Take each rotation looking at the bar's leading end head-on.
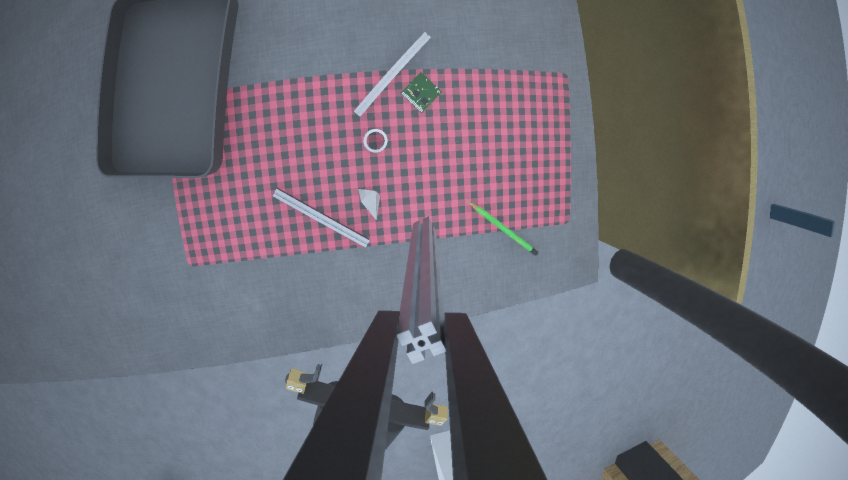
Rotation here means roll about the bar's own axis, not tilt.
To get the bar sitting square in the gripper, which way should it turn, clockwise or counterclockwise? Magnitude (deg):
Counterclockwise, 26 degrees
